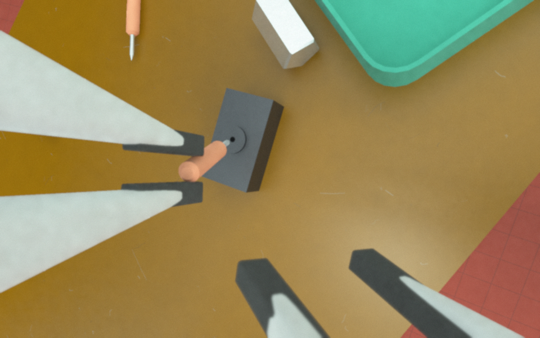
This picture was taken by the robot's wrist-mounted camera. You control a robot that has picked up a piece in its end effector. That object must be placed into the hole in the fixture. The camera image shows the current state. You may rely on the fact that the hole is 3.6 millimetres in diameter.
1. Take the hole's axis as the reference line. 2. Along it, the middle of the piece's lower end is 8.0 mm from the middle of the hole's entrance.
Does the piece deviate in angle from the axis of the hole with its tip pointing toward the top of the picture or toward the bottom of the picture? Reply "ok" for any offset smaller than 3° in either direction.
Up

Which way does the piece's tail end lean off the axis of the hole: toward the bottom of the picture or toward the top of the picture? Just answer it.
Down

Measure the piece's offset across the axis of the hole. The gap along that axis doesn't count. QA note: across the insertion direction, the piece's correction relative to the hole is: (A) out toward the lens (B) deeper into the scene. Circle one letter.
B

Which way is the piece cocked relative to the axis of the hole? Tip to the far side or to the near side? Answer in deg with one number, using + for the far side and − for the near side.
13

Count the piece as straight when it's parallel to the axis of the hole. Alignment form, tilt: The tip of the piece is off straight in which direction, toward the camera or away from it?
The tip is off straight by 13° away from the camera.
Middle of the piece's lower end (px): (229, 140)
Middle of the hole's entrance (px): (232, 139)
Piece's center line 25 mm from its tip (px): (215, 151)
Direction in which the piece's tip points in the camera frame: [0.17, -0.29, 0.94]
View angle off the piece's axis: 21°
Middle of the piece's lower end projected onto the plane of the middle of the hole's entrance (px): (234, 142)
